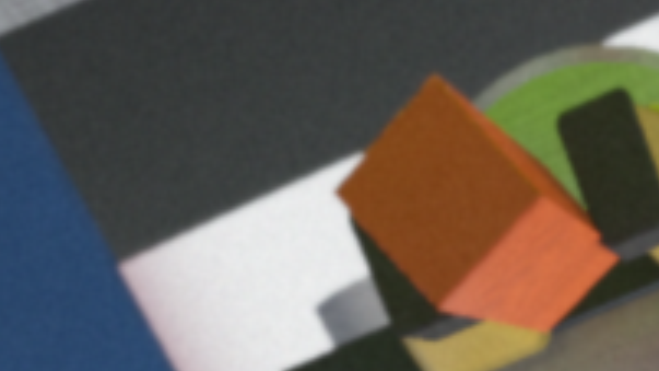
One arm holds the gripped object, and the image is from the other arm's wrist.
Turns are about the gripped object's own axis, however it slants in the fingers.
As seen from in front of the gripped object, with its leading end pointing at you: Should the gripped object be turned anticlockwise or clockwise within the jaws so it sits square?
clockwise
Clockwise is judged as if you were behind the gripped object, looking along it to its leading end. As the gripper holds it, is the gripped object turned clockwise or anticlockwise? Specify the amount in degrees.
clockwise, 22°
